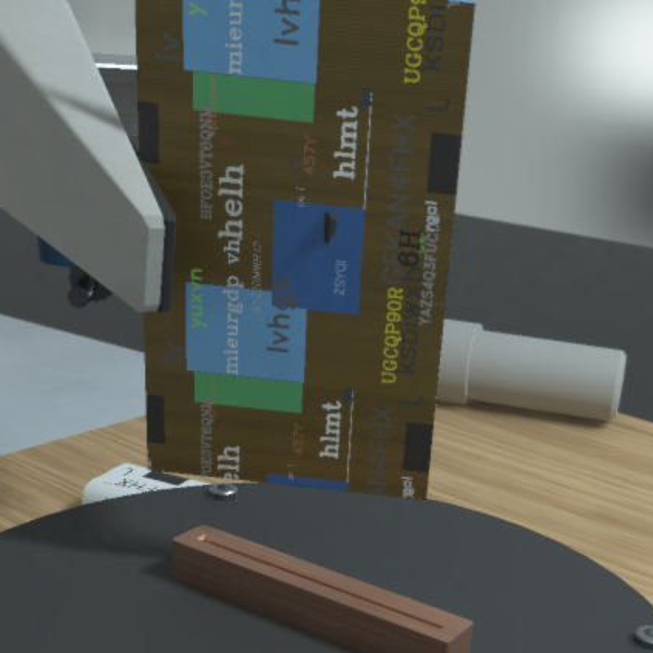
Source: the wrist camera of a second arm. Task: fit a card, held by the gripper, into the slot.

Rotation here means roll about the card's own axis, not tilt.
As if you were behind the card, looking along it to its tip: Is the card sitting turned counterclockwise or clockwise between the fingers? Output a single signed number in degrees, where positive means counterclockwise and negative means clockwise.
-31.9
